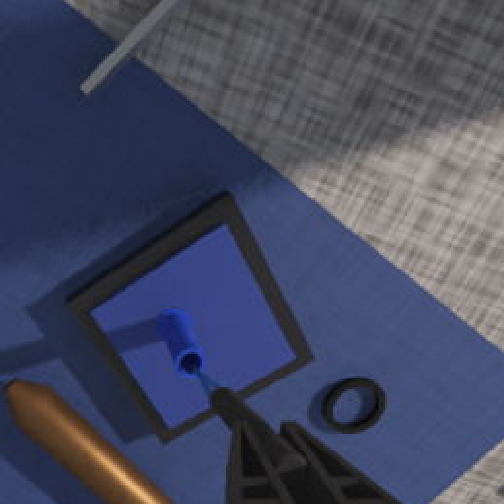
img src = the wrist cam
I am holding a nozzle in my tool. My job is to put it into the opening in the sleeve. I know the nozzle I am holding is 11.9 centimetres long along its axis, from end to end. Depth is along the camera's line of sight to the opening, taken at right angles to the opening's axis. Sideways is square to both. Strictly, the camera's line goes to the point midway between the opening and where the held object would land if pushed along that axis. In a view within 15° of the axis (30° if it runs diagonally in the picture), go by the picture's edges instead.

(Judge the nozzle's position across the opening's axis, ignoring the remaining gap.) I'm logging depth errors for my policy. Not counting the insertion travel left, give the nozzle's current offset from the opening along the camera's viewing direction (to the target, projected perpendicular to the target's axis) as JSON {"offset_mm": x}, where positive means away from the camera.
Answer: {"offset_mm": 2}
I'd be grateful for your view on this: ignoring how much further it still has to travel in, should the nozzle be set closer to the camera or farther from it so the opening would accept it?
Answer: closer
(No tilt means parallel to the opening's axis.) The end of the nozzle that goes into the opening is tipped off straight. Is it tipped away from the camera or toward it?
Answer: away
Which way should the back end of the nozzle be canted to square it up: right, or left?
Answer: It should be canted left.
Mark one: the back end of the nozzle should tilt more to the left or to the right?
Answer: left
